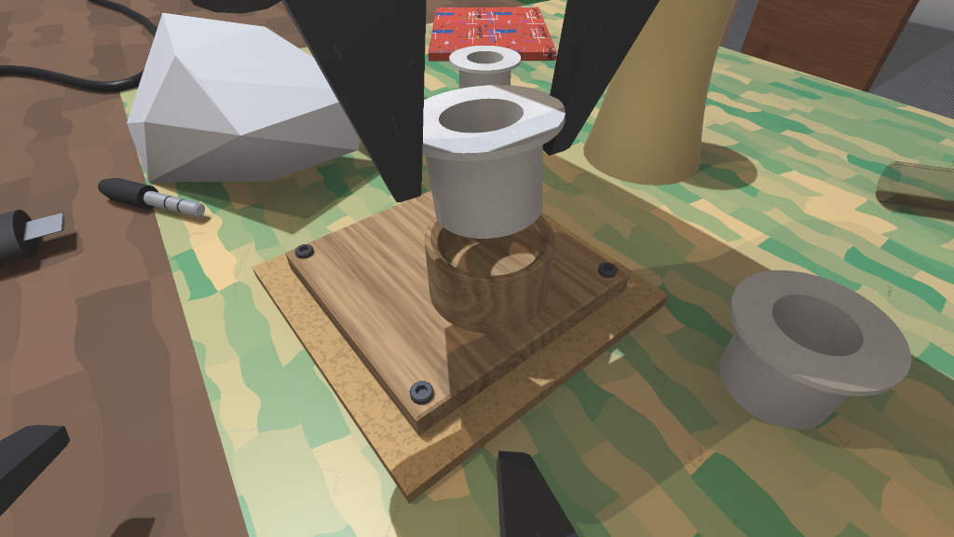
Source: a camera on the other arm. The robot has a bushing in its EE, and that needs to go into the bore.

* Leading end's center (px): (488, 206)
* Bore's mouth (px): (489, 234)
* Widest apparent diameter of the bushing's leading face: 107 px
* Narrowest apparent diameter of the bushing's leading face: 58 px
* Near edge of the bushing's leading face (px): (488, 238)
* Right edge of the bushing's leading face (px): (542, 203)
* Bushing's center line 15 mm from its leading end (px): (484, 160)
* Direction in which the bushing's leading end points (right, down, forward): [0.09, 0.76, 0.64]
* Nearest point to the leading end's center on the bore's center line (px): (489, 211)
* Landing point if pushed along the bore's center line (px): (488, 229)
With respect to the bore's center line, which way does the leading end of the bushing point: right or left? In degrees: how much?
5° right
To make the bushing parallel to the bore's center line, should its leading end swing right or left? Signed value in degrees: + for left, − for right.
5
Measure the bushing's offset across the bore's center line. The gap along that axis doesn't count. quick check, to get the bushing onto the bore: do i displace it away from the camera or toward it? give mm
toward the camera, 3 mm
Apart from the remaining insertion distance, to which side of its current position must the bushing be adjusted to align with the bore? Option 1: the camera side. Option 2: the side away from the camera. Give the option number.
1
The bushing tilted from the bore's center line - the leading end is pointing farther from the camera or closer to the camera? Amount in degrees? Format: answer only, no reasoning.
2° closer
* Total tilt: 6°
